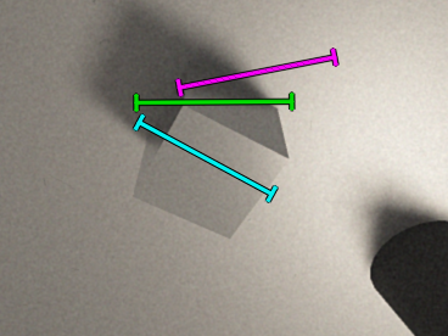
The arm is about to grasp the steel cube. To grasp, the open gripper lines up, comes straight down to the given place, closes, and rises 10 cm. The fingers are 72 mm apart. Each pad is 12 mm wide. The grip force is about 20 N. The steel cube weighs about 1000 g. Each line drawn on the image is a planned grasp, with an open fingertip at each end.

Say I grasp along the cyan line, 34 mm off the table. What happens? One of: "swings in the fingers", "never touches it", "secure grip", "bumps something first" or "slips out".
secure grip
